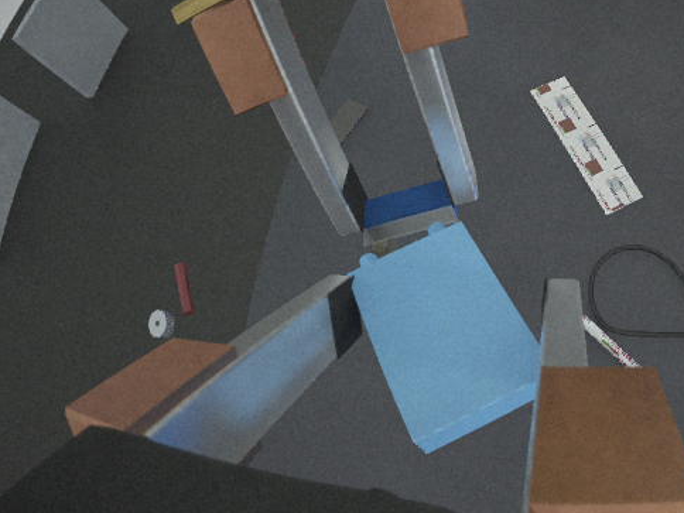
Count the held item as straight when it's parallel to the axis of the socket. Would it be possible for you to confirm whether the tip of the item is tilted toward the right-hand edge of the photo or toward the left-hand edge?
It is tilted toward the left-hand edge.

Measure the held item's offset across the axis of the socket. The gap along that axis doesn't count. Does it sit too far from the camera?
No.

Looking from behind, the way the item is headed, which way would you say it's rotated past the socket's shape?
Clockwise.

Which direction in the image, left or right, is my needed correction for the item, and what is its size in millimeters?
Right, 3.7 mm

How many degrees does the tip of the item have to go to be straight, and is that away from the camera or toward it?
7°, toward the camera

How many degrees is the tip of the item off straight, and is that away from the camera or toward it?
7°, away from the camera

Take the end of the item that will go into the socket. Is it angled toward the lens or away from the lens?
Away from the lens
